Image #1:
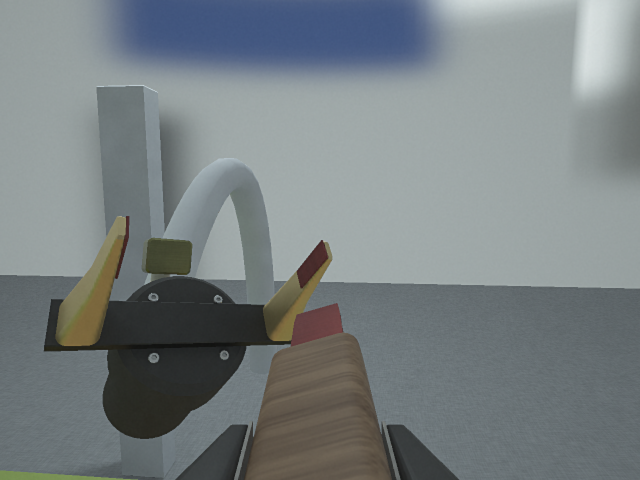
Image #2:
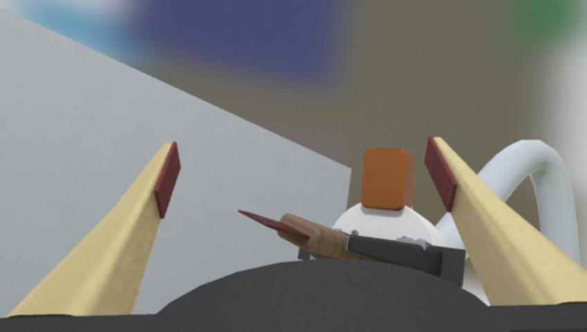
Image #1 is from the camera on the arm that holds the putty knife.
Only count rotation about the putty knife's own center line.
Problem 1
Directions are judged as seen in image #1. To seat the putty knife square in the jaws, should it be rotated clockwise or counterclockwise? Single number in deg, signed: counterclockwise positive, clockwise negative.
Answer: -17
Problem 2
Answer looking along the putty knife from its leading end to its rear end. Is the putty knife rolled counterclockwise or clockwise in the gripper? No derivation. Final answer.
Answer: clockwise
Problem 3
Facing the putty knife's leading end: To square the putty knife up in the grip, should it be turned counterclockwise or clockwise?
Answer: counterclockwise
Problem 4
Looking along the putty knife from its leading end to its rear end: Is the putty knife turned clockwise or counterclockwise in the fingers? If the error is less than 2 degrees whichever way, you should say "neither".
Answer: clockwise
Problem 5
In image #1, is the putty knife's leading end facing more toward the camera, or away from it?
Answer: away
